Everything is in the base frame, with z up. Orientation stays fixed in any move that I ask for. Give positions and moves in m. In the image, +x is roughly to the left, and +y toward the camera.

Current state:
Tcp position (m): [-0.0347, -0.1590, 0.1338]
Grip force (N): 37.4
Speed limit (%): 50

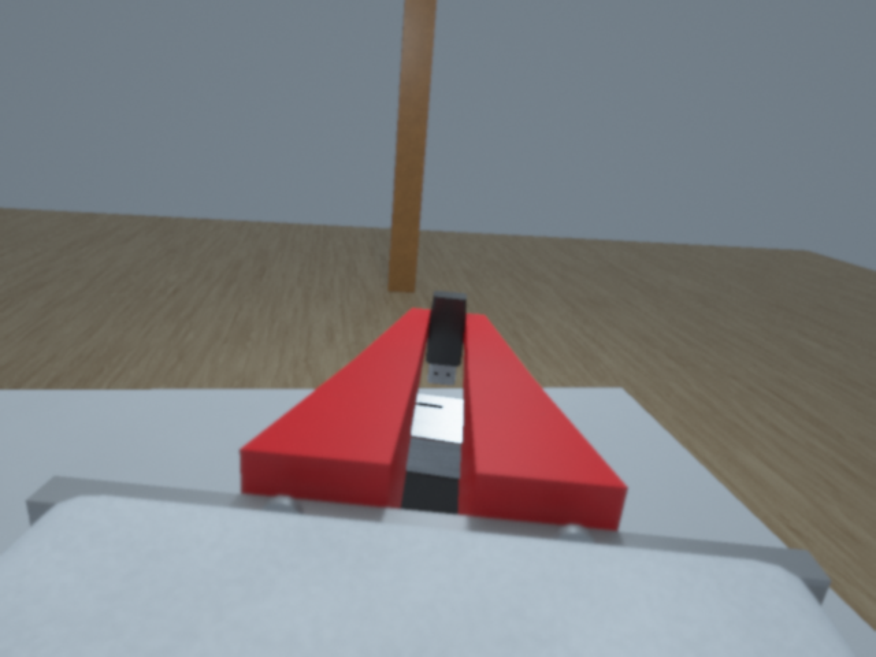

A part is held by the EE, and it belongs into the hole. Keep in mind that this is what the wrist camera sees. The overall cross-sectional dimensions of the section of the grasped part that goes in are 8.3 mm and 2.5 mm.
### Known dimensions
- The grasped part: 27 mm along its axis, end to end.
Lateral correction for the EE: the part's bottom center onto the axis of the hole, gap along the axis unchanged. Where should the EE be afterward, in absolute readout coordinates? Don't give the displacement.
[-0.0324, -0.1629, 0.1338]
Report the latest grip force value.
37.4 N
